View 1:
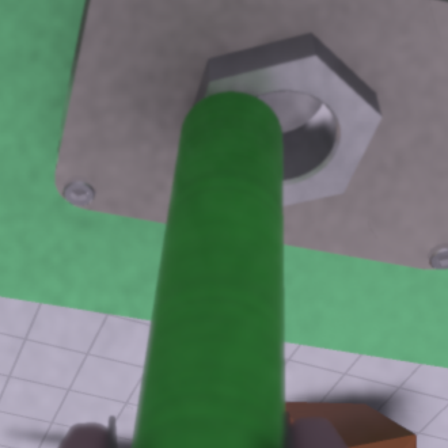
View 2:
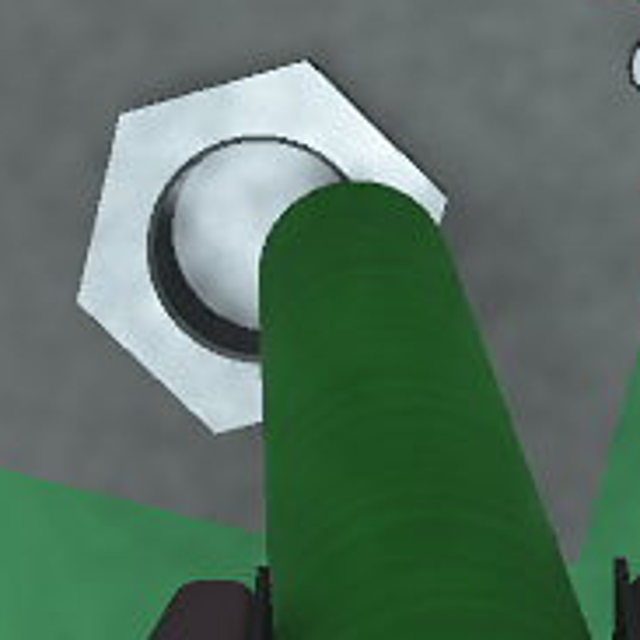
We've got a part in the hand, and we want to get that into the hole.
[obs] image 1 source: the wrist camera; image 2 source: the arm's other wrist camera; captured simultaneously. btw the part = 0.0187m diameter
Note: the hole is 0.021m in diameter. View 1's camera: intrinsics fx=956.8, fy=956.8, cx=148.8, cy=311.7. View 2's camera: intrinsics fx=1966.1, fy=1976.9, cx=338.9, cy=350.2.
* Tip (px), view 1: [231, 137]
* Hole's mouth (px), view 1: [280, 140]
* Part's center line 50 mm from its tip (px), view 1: [218, 311]
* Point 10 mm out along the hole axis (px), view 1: [284, 175]
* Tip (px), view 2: [354, 275]
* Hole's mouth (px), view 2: [260, 250]
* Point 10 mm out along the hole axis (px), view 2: [251, 263]
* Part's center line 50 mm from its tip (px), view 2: [392, 471]
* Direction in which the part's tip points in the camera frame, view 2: [-0.05, -0.32, 0.95]
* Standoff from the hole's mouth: 1.8 mm
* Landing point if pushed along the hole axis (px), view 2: [355, 272]
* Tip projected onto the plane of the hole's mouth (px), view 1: [230, 131]
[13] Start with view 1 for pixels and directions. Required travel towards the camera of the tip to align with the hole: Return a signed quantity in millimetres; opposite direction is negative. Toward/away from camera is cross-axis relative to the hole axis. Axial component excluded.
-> -3.4
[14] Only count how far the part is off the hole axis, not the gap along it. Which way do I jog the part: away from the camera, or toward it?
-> away
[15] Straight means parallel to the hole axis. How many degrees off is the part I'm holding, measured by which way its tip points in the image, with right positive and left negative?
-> 4°
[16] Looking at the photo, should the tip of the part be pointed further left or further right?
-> It should be pointed further left.
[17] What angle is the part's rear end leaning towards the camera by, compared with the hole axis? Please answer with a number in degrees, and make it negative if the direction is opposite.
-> 9
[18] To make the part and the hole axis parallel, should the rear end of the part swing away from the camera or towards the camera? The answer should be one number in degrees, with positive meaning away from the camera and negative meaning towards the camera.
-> 9
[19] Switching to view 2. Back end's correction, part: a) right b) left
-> b
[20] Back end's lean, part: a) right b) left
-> a
